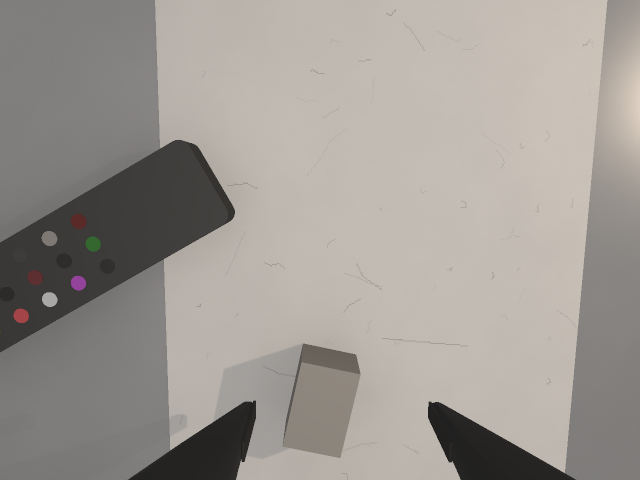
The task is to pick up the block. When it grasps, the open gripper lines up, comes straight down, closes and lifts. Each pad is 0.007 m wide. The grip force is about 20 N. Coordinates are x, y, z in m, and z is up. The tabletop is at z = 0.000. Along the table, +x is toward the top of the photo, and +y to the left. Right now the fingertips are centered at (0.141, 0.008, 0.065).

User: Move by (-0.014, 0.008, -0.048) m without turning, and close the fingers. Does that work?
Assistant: Yes.
